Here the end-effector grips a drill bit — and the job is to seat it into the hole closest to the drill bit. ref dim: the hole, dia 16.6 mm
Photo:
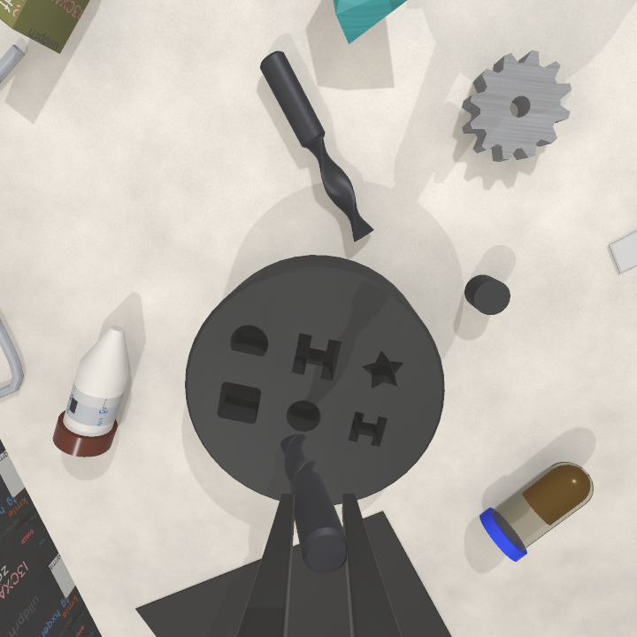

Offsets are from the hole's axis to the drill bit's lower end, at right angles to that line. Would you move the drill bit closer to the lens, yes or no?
Yes

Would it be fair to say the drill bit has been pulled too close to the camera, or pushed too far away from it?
pushed

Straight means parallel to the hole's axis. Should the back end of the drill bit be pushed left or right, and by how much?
Left, 9°

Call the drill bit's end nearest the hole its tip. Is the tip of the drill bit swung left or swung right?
It's swung left.

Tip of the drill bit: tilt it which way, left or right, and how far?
9° to the right

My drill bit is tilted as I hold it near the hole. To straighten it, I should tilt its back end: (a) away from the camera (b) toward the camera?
a

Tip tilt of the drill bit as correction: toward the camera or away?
As correction, the tip should be tilted 13° toward the camera.

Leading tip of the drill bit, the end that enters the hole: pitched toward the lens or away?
Away

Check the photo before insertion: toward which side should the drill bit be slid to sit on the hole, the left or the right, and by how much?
The right, 2.8 mm
